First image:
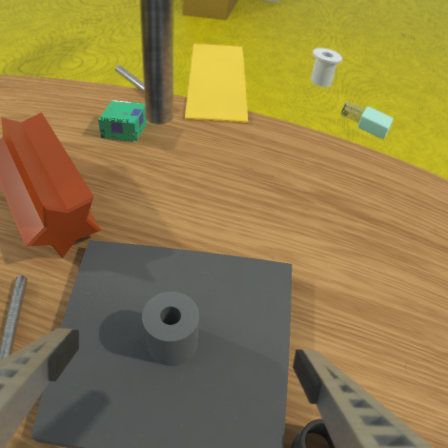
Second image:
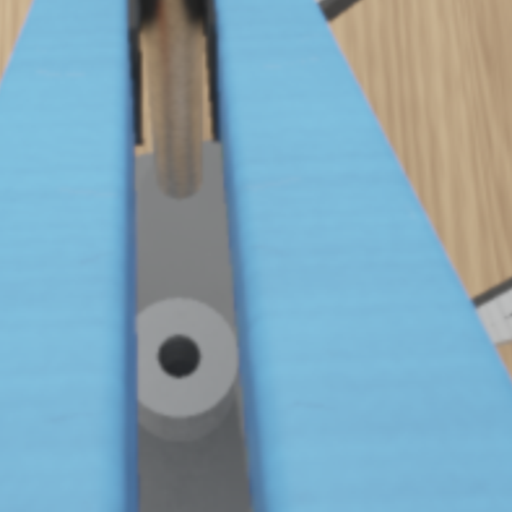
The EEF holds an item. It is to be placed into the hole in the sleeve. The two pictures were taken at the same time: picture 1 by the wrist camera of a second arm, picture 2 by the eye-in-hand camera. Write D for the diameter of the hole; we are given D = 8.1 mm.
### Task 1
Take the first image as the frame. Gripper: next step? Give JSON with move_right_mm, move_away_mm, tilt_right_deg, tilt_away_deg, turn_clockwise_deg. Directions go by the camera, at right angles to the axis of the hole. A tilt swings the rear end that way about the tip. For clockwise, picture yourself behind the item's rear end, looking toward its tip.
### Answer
{"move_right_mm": 0.3, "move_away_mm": 0.7, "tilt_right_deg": -1, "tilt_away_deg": 0, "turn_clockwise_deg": 0}
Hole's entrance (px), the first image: (170, 315)
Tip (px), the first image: (159, 119)
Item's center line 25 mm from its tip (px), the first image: (157, 15)
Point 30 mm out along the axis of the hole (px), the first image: (168, 269)
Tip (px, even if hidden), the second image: (179, 178)
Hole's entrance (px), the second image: (179, 356)
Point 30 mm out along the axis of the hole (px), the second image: (177, 310)
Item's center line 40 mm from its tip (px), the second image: (172, 24)
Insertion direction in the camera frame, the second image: [0.02, 0.48, 0.88]
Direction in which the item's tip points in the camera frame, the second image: [0.03, 0.49, 0.87]
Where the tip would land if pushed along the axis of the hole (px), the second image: (183, 356)
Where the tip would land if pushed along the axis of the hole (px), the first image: (169, 317)
